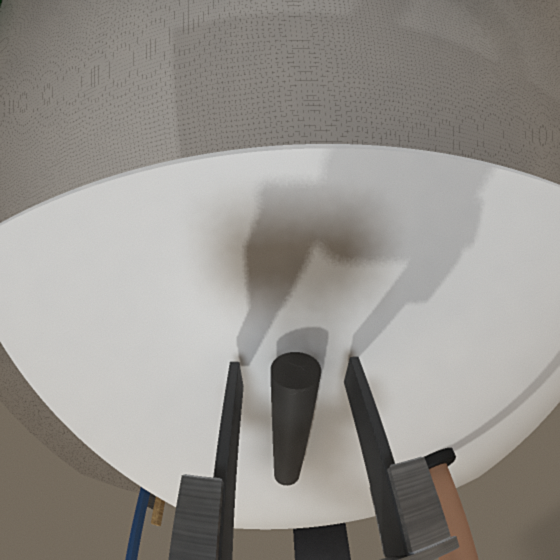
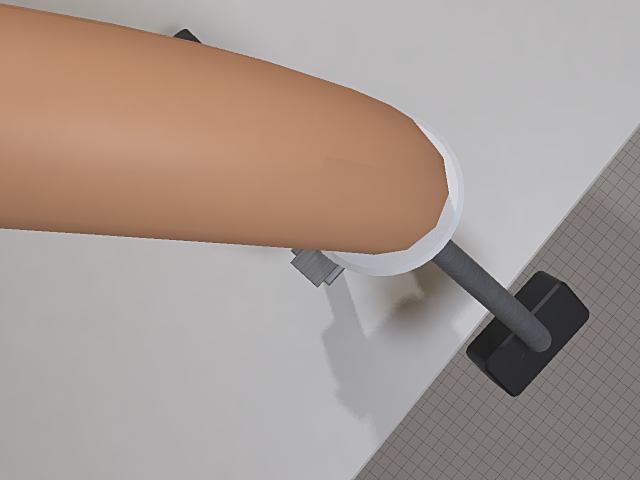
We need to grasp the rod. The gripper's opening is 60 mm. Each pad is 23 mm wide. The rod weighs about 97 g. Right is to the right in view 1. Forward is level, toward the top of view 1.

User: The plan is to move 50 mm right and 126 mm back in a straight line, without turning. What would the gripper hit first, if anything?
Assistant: The rod
